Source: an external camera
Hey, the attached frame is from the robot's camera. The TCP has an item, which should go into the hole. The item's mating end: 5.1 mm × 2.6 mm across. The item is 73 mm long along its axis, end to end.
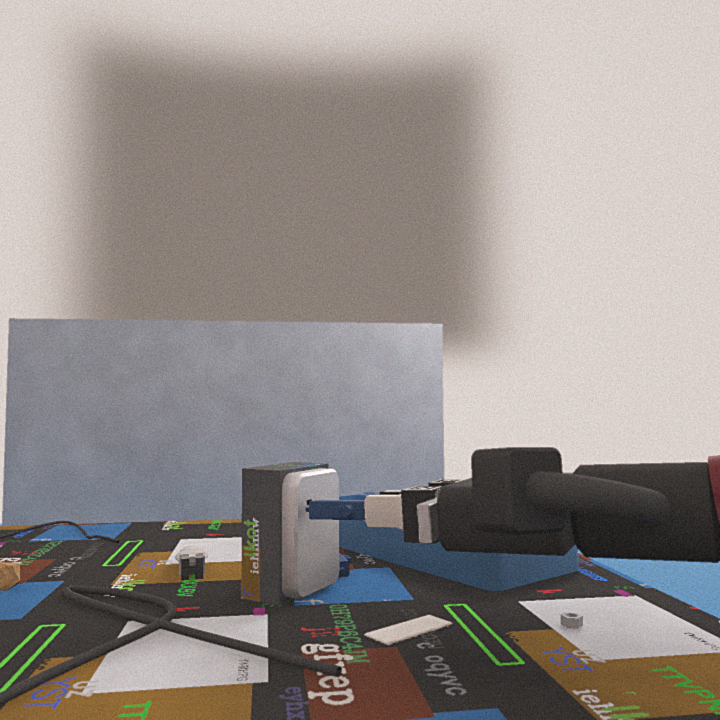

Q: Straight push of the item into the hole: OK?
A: No. Swing the item's rear end 3.7 degrees down in the image, pivoting on its tip. Turn it 3.6 degrees counterclockwise, as seen from its rear end. Shift the item 4.0 mm up in the image and 4.4 mm away from the camera. Then push it straight in.
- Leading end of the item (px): [307, 509]
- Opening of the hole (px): [309, 502]
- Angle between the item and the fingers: 0.0 degrees
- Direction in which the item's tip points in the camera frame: [-0.88, 0.10, 0.46]
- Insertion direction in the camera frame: [-0.87, 0.04, 0.50]
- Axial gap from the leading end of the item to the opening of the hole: 2.3 mm
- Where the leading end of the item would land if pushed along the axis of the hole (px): [304, 509]
